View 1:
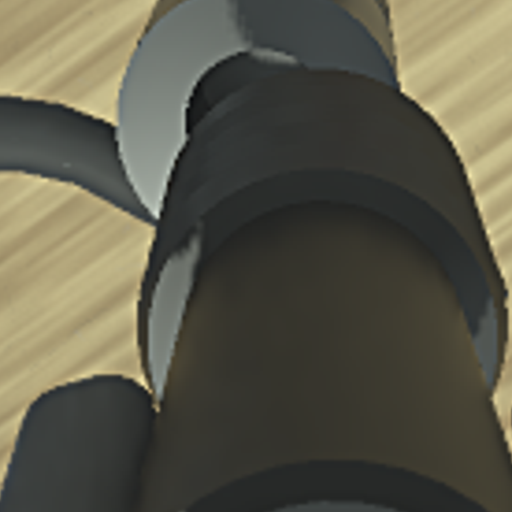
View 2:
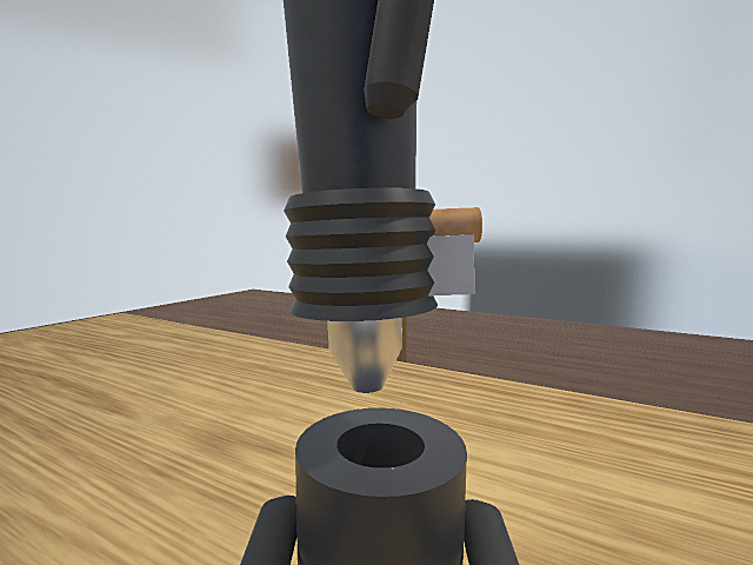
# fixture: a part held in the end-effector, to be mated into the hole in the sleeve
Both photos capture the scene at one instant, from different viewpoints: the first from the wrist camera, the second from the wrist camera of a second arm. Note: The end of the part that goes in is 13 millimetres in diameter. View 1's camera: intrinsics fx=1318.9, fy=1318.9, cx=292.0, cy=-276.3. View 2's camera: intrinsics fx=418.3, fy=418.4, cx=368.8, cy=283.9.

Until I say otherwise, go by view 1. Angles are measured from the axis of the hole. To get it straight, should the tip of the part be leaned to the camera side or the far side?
Lean it 2° to the camera side.
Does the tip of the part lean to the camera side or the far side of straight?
It leans to the far side, by 2°.
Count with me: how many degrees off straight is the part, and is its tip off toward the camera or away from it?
2 degrees, away from the camera.
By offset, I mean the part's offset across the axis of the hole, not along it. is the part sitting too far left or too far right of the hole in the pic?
too far right
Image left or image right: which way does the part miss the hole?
Image right
